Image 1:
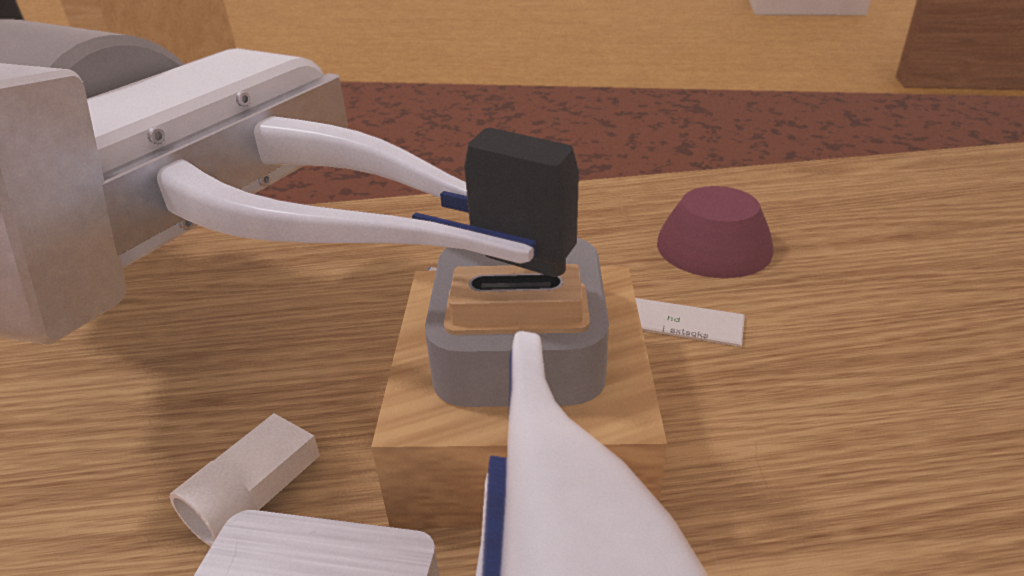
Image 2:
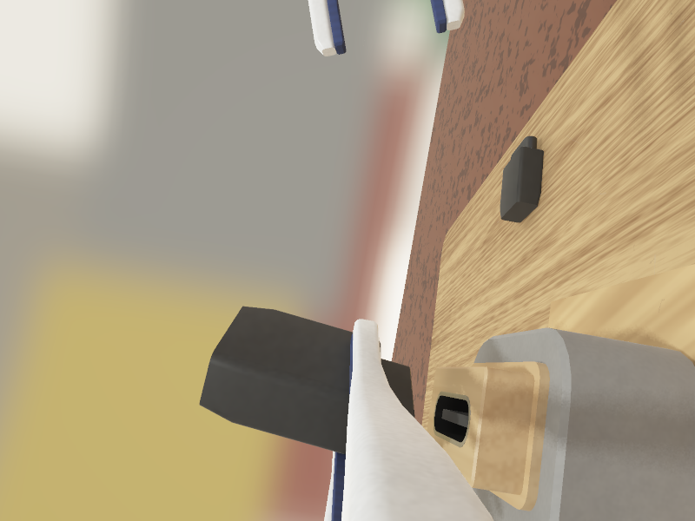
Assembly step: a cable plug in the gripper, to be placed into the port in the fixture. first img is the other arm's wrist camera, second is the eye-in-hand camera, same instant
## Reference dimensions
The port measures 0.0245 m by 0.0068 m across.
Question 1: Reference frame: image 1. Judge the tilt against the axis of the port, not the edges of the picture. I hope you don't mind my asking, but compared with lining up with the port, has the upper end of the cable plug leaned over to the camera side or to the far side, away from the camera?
Camera side

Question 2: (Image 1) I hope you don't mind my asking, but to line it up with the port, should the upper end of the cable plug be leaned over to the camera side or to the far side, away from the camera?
Far side

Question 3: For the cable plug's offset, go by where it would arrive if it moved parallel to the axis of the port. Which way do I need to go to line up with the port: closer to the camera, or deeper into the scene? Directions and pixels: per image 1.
Deeper into the scene.

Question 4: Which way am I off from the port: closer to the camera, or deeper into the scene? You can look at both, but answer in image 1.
Closer to the camera.

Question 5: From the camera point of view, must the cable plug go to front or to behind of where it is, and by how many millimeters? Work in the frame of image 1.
To behind, 1 mm

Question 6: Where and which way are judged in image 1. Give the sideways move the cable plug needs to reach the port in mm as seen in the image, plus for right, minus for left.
-2 mm

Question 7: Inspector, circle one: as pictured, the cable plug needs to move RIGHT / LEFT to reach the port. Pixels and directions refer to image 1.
Left

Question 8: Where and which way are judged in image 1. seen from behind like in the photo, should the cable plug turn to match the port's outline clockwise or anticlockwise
anticlockwise
